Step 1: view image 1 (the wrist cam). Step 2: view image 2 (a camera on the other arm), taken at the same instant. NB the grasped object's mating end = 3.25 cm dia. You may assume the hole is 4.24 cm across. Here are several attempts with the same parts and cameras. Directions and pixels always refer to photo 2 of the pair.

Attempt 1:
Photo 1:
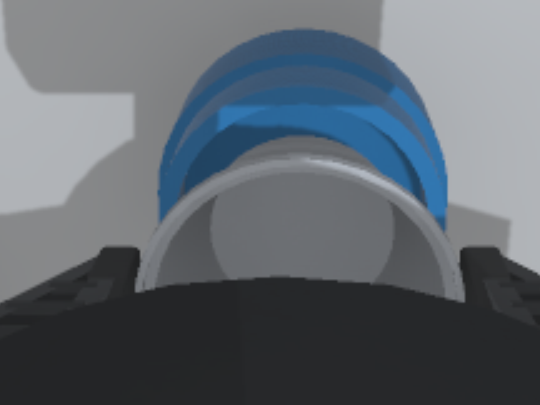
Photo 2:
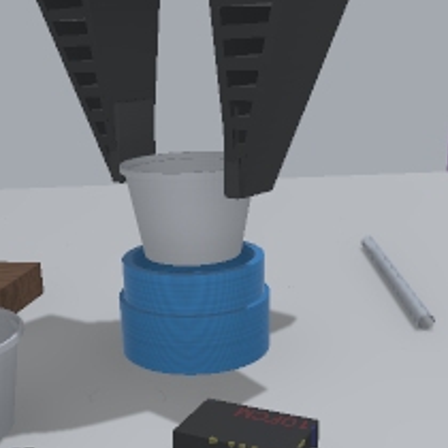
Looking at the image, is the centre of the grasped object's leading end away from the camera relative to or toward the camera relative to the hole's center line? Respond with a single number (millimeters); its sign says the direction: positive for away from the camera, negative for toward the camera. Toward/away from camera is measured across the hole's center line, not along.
0.0
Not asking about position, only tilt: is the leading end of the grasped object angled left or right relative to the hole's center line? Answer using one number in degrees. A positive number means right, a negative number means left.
0
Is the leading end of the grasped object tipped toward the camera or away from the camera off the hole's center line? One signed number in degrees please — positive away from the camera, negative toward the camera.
0
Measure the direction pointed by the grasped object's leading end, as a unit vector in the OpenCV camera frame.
[0.05, 0.92, 0.40]
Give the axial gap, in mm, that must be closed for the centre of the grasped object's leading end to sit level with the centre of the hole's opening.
0.9 mm

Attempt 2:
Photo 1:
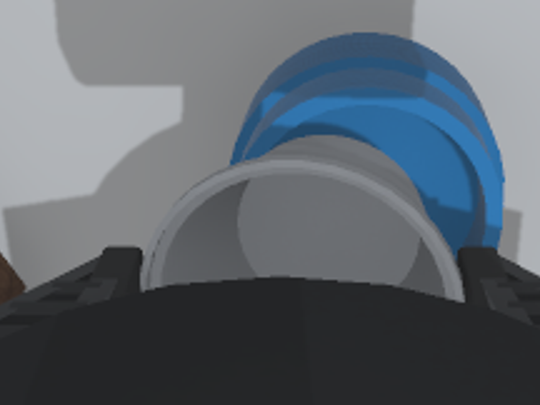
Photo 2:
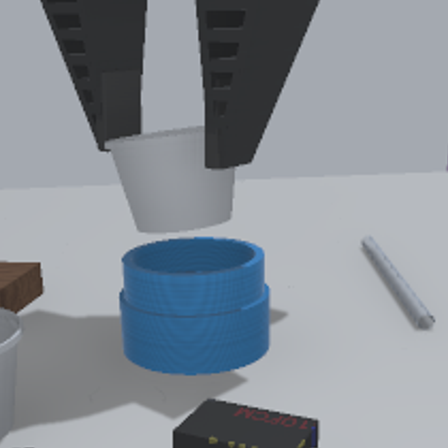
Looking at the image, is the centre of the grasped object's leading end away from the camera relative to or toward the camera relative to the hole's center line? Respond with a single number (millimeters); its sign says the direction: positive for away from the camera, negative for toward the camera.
6.4
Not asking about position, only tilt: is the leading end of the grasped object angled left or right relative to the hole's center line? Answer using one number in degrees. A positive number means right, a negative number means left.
5
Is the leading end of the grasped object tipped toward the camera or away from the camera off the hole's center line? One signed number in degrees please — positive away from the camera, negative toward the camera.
-4
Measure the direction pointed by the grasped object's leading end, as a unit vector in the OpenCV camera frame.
[0.13, 0.93, 0.33]
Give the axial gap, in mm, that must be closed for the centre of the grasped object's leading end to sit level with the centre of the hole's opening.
9.4 mm

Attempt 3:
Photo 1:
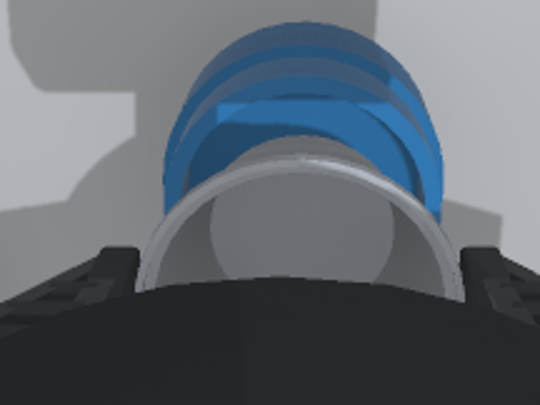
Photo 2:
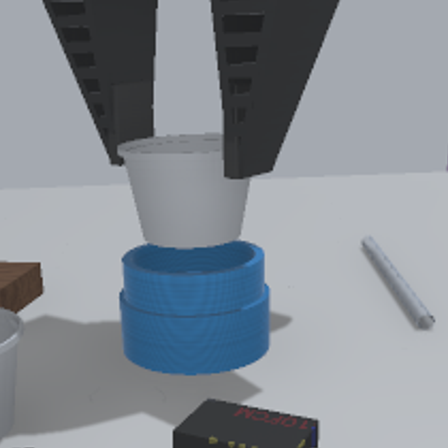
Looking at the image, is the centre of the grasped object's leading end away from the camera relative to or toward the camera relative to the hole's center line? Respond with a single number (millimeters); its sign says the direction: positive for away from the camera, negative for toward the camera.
0.0
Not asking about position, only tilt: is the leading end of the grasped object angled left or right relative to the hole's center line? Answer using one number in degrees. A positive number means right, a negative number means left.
0
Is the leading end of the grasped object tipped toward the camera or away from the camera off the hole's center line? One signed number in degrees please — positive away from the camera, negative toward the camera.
0
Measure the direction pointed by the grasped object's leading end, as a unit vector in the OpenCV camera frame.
[0.05, 0.91, 0.40]
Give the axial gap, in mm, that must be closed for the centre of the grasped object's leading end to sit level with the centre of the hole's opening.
6.7 mm
